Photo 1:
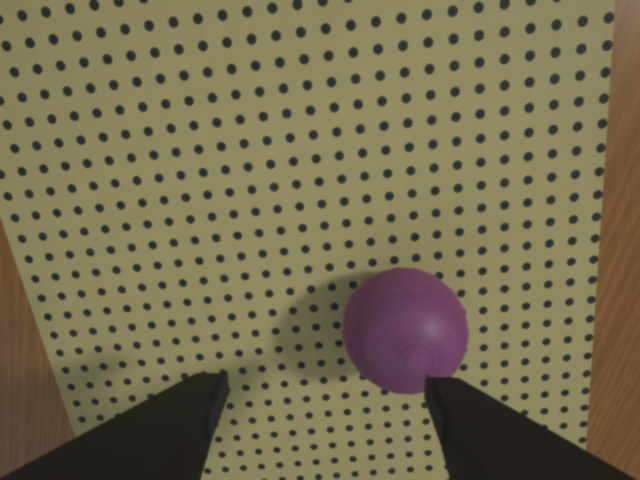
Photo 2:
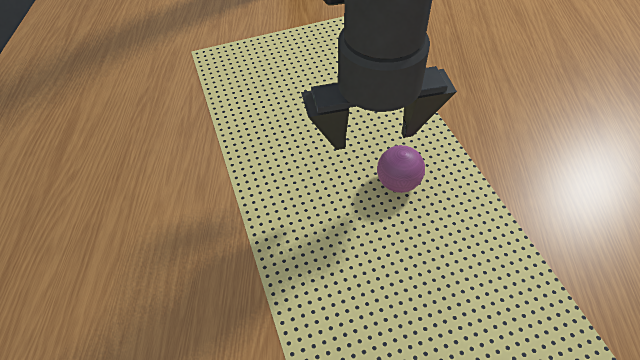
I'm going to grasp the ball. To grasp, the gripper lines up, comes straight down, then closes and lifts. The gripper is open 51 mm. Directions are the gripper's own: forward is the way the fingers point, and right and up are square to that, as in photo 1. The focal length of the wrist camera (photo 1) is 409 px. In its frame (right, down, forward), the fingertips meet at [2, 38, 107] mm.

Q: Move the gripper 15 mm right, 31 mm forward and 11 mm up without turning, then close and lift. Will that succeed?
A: No
